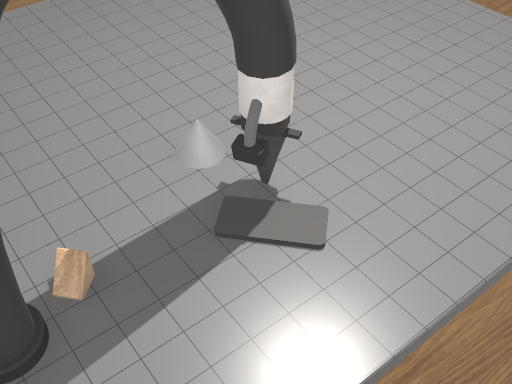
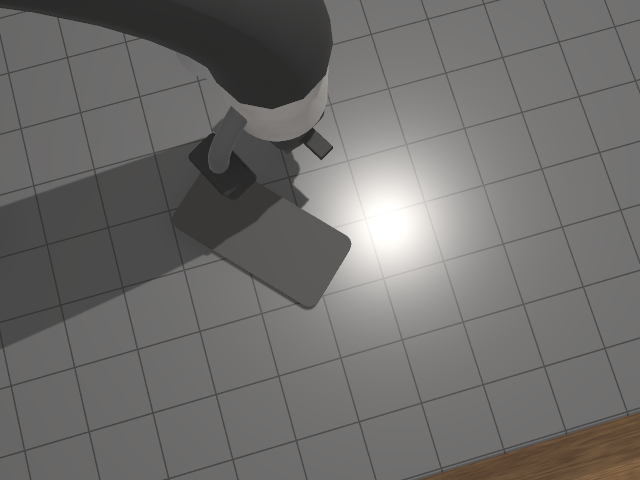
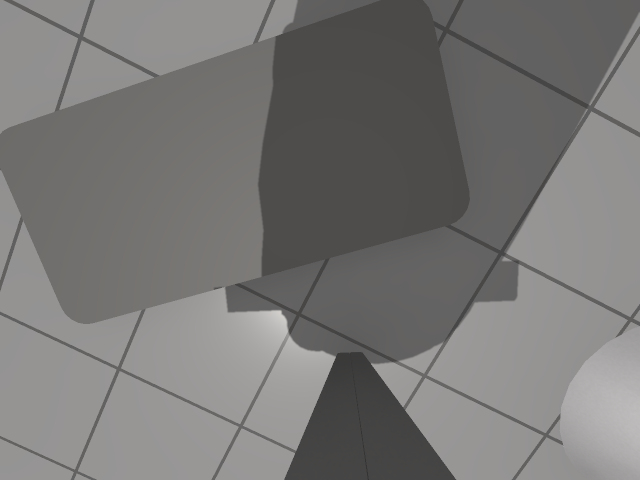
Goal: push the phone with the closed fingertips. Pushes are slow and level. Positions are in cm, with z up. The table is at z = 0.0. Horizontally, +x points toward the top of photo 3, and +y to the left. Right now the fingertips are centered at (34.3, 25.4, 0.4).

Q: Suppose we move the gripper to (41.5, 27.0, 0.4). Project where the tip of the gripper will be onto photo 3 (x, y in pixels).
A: (304, 151)

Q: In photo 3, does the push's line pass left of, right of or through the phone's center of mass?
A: Right of it

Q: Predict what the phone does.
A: It slides, and turns counterclockwise by about 25° (seen from above).

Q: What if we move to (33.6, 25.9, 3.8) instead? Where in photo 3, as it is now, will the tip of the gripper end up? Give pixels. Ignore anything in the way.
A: (339, 463)
